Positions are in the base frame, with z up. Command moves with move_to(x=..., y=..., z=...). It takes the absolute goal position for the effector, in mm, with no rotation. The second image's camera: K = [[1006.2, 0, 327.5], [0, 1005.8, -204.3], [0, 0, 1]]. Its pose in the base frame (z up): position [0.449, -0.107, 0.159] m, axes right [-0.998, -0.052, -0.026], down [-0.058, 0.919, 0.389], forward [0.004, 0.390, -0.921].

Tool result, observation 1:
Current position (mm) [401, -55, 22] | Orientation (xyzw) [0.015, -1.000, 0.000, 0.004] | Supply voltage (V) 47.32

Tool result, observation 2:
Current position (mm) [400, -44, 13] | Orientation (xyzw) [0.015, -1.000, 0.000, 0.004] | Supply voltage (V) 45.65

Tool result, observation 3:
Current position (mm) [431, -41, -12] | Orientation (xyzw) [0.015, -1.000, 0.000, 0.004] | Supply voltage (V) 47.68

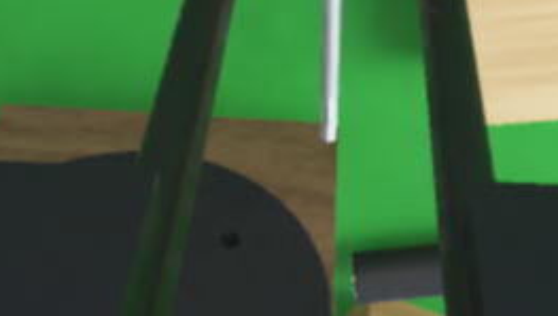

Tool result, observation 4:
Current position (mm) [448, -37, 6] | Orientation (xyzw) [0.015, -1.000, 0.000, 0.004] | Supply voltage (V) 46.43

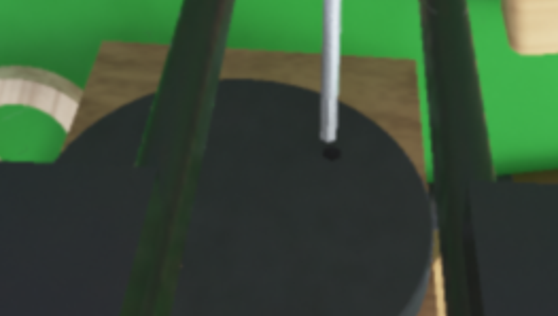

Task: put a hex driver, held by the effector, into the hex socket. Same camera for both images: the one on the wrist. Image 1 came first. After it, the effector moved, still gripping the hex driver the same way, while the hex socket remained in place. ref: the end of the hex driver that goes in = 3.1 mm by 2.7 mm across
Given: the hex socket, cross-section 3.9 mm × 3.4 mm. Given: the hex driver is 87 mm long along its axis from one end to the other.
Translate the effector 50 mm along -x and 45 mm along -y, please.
move_to(x=398, y=-82, z=6)
